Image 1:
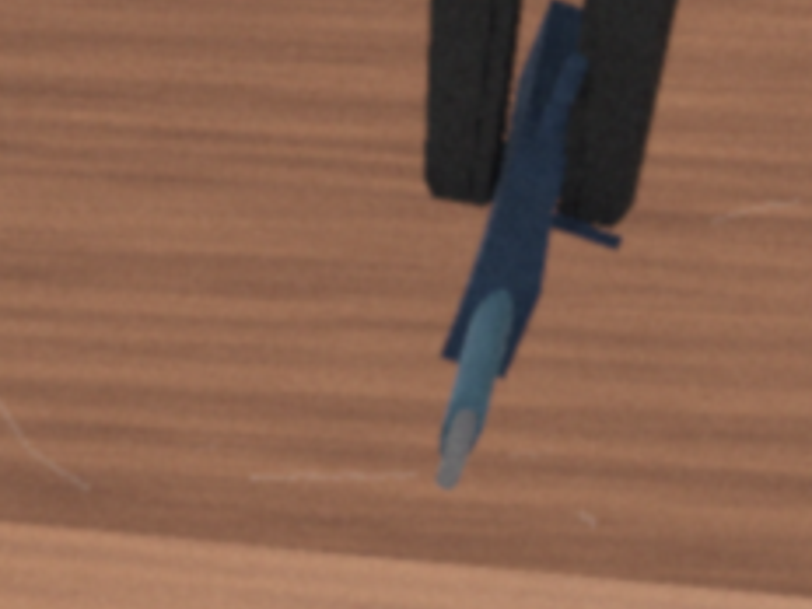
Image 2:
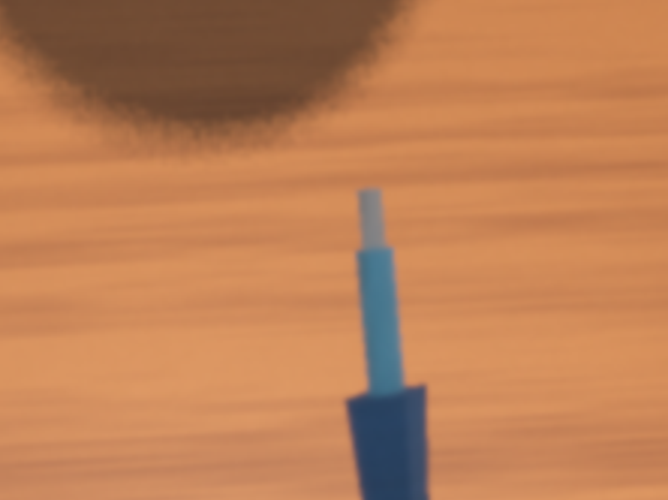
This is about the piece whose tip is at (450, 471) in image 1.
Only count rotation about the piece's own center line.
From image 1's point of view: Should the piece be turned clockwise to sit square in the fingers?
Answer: no

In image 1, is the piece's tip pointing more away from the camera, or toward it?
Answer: toward
